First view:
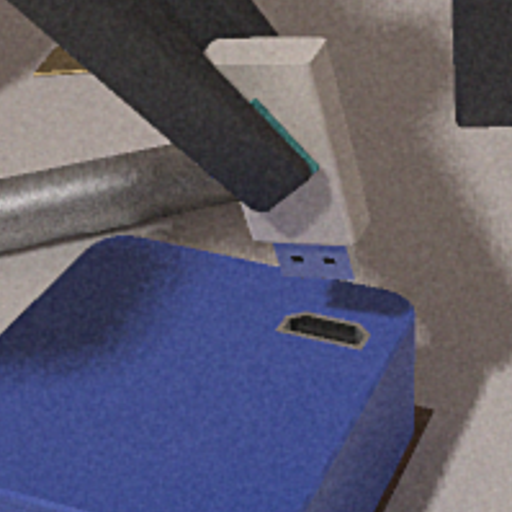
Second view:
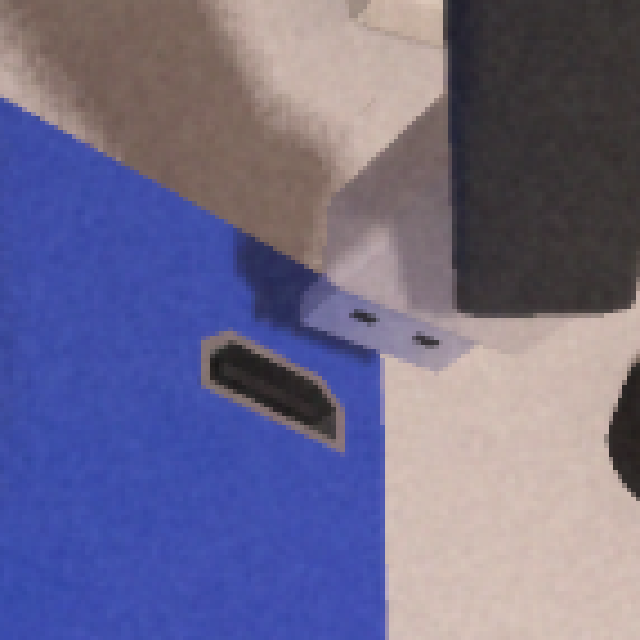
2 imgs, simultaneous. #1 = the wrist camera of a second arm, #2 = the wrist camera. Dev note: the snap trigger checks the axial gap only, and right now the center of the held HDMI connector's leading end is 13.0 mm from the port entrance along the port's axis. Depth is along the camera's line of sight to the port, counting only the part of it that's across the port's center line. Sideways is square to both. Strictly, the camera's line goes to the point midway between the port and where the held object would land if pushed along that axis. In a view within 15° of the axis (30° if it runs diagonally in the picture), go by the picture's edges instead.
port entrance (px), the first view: (325, 329)
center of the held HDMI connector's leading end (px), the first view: (323, 271)
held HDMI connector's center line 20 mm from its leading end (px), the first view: (296, 177)
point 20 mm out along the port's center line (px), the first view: (322, 237)
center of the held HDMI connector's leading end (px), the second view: (369, 326)
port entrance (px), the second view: (275, 387)
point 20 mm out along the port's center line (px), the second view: (424, 287)
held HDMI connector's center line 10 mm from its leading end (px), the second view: (433, 276)
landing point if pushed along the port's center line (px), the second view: (275, 389)
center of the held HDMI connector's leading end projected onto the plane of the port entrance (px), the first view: (325, 329)
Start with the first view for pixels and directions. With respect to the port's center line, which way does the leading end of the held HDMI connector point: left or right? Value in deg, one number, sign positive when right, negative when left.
11
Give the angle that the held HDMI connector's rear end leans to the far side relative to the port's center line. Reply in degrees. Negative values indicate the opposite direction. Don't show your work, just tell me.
-1
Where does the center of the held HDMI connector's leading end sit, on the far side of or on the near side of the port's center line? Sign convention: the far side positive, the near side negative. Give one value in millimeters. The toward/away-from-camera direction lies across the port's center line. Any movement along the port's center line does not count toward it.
-0.2
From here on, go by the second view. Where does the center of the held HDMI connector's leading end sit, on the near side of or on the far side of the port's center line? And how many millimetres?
0.1 mm to the near side
